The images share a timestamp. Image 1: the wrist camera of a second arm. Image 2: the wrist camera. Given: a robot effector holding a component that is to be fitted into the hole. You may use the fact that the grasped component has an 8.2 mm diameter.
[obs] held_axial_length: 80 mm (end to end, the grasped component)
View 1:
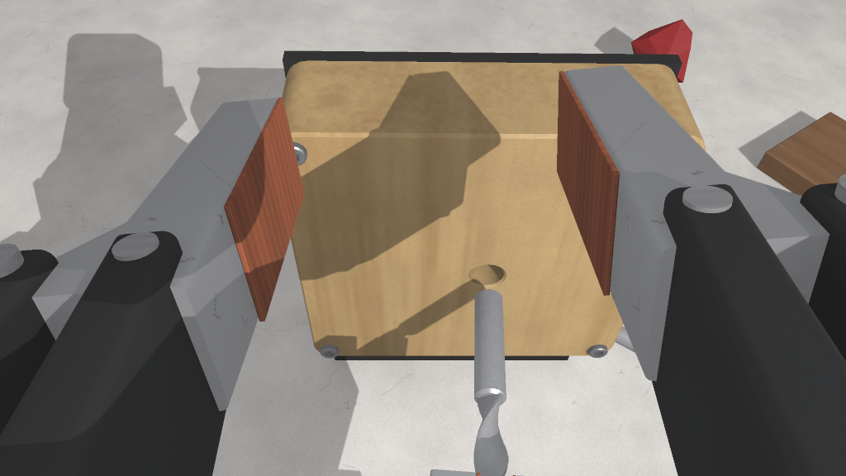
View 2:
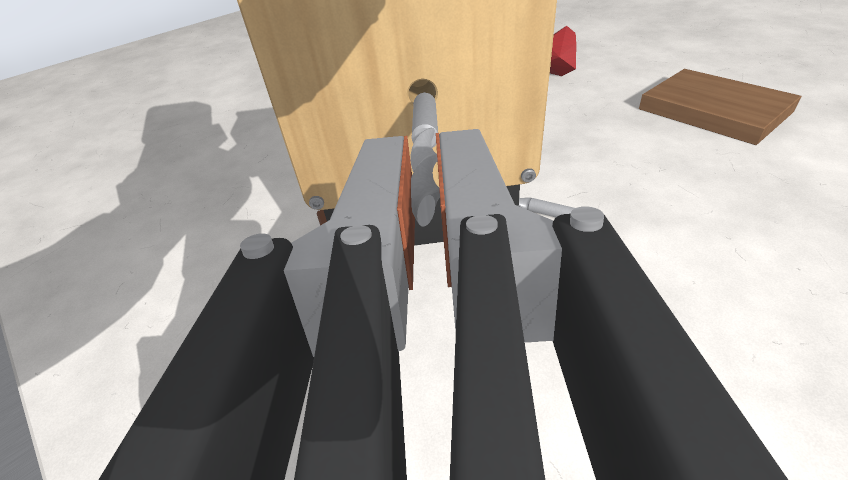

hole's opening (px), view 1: [486, 276]
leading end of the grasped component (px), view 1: [488, 297]
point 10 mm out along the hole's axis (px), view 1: [489, 304]
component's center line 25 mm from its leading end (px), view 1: [489, 365]
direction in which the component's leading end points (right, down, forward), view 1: [0.07, -0.66, 0.75]
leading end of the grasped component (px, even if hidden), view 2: [424, 103]
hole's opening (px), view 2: [422, 94]
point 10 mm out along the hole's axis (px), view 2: [424, 105]
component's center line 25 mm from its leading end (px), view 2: [424, 126]
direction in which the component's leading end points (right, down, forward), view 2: [0.00, -0.55, 0.83]
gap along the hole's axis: 7 mm
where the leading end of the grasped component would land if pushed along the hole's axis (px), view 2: [422, 95]
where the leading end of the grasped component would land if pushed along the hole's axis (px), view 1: [486, 277]

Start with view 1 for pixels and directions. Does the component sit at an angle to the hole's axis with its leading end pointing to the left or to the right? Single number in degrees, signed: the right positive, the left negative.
3

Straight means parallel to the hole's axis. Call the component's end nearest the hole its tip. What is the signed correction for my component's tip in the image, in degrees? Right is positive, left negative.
-3°

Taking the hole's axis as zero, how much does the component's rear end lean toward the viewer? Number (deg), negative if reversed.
9

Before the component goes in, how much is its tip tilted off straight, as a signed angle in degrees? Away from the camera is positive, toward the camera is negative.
+9°
